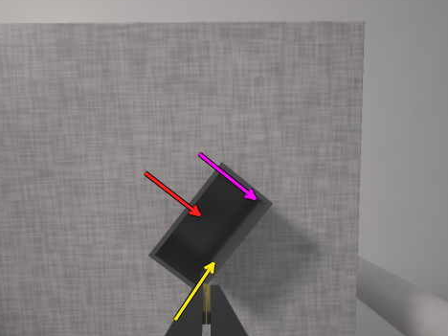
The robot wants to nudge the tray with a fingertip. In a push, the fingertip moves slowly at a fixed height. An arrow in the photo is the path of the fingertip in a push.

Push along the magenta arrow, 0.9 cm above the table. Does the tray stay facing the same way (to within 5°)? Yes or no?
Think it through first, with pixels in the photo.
The push goes from (200, 154) to (254, 198).
In the photo, it goes mostly right.
The center of mass is at (210, 223).
The push's line passes above the center of mass.
Pushing right, above the center of mass, turns it clockwise.
Answer: No
